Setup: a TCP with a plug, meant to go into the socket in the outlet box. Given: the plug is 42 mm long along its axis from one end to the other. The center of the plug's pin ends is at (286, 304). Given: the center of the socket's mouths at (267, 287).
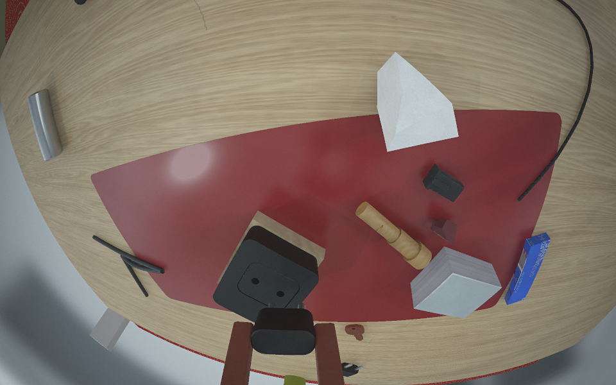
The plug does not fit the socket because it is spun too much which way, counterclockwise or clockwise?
counterclockwise
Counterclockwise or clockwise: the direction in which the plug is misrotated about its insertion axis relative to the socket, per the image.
counterclockwise
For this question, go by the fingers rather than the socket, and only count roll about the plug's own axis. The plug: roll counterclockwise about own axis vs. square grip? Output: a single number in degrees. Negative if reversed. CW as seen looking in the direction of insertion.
0
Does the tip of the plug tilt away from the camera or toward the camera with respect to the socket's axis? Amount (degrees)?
away, 12°
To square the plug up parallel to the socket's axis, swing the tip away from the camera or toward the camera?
toward
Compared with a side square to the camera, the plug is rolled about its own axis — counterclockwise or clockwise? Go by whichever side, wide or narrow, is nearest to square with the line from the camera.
counterclockwise
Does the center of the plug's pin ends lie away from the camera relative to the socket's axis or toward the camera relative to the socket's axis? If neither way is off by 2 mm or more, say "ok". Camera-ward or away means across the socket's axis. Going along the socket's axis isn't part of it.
away
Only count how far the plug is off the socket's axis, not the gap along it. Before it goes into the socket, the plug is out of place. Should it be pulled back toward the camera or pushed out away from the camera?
Pulled back
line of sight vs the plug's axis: 29°
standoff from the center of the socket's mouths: 7.4 mm
